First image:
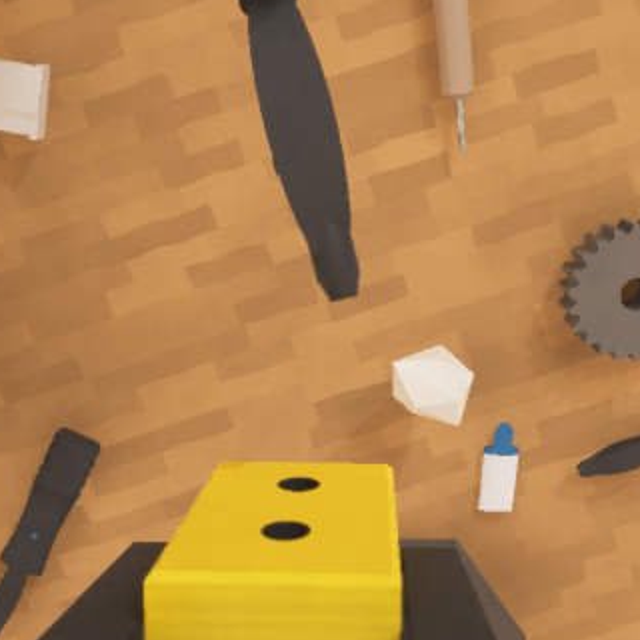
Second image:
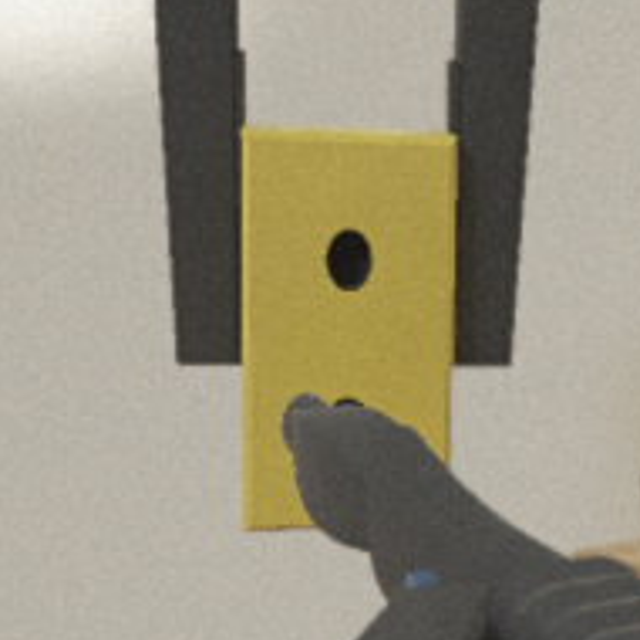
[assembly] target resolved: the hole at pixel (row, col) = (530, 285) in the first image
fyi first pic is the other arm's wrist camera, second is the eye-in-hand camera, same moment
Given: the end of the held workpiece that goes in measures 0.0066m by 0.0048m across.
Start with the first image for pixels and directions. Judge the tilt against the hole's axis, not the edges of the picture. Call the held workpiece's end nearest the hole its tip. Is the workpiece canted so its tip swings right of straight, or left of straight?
Right
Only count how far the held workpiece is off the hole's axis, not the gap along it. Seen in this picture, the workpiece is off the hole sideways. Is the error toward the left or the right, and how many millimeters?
Toward the right, 5.8 mm
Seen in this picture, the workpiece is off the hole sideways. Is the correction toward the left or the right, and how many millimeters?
Toward the left, 5.8 mm
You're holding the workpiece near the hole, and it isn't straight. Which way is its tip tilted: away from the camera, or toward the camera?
toward
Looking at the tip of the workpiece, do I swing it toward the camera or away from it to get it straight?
Away
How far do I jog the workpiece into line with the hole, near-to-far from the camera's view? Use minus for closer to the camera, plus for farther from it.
-12.5 mm
